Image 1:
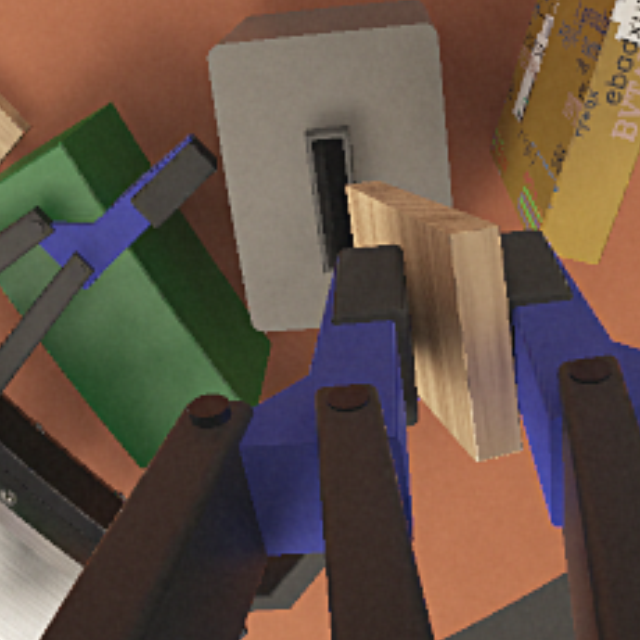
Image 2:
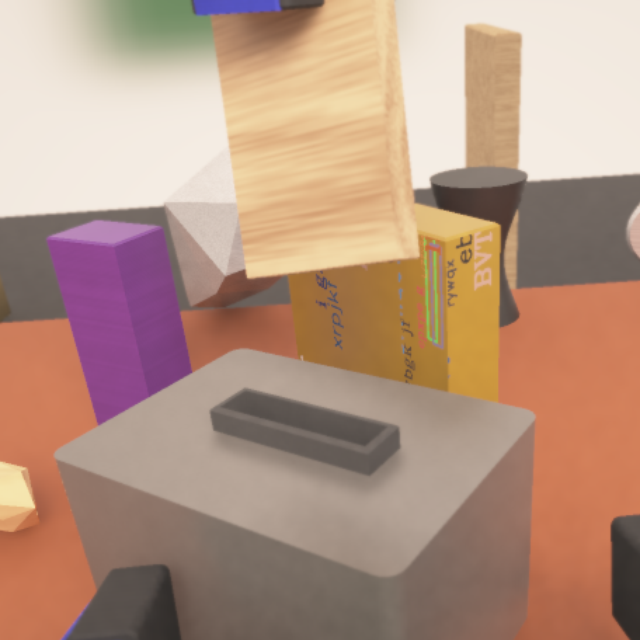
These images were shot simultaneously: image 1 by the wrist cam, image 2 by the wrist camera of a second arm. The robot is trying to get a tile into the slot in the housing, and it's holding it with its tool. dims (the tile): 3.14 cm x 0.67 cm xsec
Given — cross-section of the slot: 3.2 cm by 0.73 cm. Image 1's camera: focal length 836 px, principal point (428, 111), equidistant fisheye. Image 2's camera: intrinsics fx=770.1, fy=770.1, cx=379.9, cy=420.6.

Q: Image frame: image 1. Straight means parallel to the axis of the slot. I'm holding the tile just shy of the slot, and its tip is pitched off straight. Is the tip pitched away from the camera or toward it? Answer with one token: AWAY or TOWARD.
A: AWAY
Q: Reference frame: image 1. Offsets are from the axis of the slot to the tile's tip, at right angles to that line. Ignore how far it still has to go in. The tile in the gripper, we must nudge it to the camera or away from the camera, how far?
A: To the camera, 1.7 mm.
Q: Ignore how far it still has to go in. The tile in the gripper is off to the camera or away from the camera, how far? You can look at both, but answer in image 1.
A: Away from the camera, 1.7 mm.
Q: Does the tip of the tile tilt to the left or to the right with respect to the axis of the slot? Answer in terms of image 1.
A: left
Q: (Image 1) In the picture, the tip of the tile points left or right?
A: left
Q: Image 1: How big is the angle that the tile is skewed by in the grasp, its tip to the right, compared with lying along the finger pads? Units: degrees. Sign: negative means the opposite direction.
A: -14.2
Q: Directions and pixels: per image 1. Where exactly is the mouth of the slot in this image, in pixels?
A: (335, 204)
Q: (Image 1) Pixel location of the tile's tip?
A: (372, 258)
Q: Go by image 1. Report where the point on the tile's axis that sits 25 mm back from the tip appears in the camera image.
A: (403, 282)
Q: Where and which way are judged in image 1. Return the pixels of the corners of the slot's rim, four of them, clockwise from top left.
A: (310, 140), (342, 137), (358, 265), (328, 268)
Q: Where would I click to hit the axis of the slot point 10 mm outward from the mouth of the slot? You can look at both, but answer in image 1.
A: (333, 220)
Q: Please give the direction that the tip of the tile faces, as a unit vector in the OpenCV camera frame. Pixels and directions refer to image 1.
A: [-0.28, 0.00, 0.96]
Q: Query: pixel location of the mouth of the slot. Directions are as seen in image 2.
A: (300, 416)
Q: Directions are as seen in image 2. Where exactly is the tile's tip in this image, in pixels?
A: (329, 269)
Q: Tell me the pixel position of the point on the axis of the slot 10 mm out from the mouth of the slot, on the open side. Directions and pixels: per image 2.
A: (294, 365)
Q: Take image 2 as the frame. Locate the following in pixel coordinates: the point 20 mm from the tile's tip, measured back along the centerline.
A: (314, 144)
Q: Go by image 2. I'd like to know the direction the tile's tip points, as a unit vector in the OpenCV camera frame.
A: [0.11, 0.98, 0.18]
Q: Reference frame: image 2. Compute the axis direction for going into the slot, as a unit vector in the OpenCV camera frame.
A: [0.06, 0.87, 0.49]
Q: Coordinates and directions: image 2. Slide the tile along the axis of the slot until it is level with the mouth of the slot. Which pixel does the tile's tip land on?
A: (342, 400)
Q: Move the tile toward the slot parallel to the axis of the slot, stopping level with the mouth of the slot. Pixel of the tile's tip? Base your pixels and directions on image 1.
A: (372, 214)
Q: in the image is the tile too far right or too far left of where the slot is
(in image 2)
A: too far right
